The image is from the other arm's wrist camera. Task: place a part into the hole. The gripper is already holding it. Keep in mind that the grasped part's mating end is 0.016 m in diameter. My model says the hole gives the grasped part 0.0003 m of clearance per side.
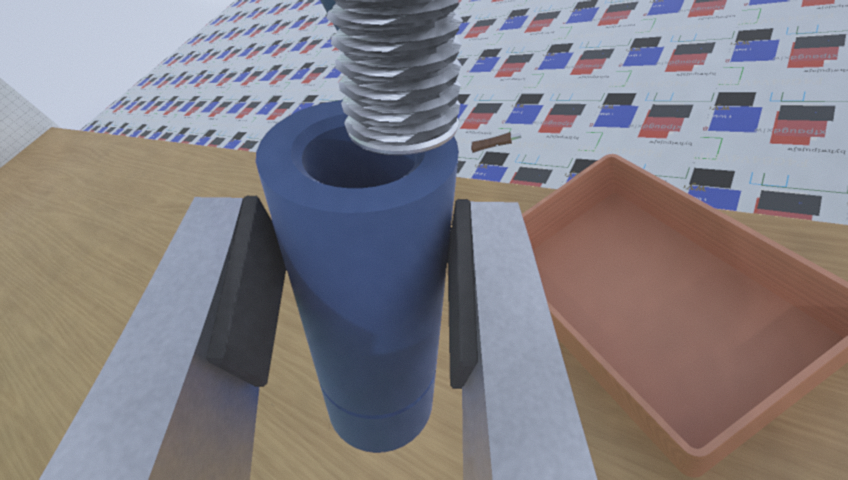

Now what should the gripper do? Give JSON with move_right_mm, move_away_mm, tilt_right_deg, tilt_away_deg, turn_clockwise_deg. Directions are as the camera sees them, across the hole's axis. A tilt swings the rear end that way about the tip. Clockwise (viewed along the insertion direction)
{"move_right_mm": -6.3, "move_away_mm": 0.2, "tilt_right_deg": 4, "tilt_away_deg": -4, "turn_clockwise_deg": 0}
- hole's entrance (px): (359, 146)
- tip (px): (403, 128)
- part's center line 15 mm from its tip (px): (394, 11)
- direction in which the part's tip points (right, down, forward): [0.04, 0.75, 0.66]
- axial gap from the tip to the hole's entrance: 2.9 mm
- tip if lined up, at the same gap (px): (357, 128)
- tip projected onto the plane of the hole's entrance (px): (403, 146)
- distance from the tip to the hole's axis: 6.3 mm
